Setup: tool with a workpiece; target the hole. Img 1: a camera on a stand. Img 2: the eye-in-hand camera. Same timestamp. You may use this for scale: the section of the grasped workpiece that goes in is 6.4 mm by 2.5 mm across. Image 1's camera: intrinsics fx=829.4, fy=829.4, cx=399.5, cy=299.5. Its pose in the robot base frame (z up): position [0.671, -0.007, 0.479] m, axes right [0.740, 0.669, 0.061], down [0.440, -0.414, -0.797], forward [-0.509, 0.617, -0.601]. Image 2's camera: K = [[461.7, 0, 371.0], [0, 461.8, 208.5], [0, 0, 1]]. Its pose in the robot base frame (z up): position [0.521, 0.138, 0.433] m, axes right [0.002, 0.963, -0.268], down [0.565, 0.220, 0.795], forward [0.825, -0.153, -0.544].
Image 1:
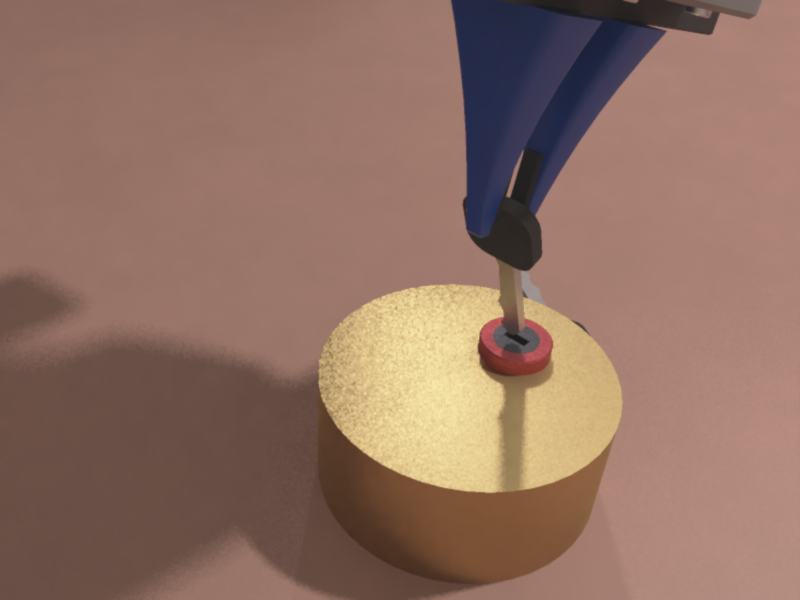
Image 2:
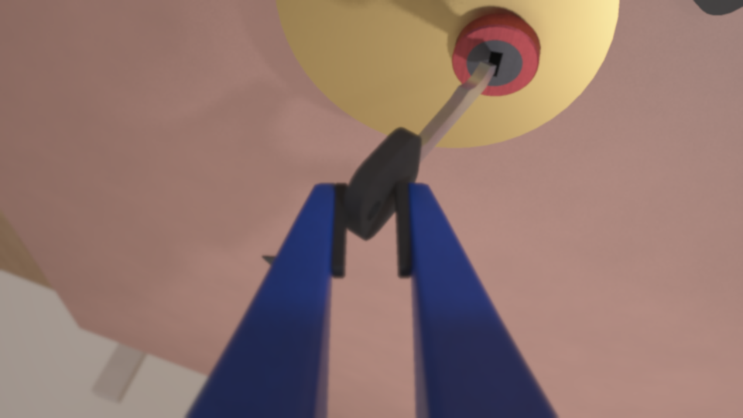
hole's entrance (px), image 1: [516, 338]
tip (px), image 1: [513, 330]
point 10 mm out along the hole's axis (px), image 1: [522, 307]
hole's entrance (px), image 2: [494, 64]
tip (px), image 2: [489, 67]
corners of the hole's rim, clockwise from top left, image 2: [491, 50], [503, 52], [496, 76], [484, 74]
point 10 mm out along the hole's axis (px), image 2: [488, 93]
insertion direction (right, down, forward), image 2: [0.27, -0.80, 0.54]
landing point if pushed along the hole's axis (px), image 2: [491, 59]
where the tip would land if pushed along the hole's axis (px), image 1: [511, 337]
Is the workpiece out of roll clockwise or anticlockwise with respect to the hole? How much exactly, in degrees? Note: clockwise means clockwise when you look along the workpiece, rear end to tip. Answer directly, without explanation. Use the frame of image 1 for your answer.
0°
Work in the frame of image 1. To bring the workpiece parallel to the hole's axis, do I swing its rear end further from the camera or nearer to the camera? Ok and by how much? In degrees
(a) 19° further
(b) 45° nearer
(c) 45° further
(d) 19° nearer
a
